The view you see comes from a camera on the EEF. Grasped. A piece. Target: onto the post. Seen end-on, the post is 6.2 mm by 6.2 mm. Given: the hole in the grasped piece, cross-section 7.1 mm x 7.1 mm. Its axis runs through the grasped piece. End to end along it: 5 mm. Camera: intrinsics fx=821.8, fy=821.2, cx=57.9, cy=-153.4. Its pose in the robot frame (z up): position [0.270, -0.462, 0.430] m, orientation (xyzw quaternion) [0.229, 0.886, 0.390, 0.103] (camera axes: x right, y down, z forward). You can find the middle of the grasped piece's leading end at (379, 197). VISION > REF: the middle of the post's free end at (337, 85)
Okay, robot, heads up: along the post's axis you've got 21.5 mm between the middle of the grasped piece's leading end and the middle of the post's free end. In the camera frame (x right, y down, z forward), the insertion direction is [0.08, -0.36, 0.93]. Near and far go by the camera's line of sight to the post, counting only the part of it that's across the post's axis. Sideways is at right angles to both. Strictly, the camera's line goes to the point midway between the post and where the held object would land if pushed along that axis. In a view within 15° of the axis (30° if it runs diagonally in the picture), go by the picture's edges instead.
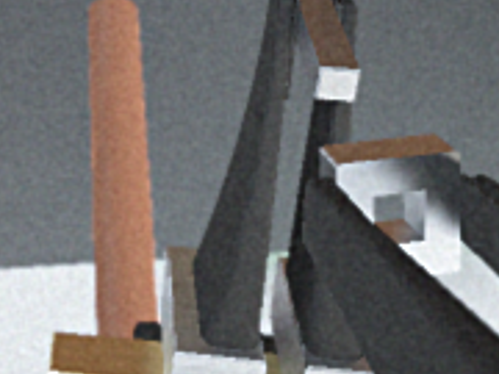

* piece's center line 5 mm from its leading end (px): (398, 217)
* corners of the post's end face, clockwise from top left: (323, 70), (357, 73), (351, 100), (318, 97)
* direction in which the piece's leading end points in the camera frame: [-0.11, -0.11, 0.99]
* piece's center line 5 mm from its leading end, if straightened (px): (389, 226)
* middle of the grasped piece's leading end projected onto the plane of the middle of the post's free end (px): (342, 95)
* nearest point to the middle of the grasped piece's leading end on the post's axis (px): (374, 185)
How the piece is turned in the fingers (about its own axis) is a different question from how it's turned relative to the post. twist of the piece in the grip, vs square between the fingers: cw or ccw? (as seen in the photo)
ccw
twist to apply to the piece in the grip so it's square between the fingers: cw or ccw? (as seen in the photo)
cw
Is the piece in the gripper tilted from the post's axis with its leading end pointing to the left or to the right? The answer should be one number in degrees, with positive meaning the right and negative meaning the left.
-16
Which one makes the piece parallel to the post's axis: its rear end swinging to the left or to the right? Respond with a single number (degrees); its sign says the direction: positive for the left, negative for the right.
16
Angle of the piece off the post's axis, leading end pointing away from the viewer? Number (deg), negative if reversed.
10
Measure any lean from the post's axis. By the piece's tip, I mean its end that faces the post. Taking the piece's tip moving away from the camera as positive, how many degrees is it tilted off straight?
10°
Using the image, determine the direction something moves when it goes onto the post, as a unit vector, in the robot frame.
[0.14, 0.42, -0.89]
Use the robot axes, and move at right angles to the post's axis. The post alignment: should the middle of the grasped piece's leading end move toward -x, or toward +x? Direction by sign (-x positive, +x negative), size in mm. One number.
0
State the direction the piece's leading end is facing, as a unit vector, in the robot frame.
[0.42, 0.52, -0.74]
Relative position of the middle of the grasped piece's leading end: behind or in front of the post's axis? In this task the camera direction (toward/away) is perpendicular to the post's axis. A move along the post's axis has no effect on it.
behind
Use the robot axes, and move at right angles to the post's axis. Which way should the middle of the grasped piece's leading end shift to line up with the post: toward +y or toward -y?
-y
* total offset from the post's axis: 2 mm
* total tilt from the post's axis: 19°
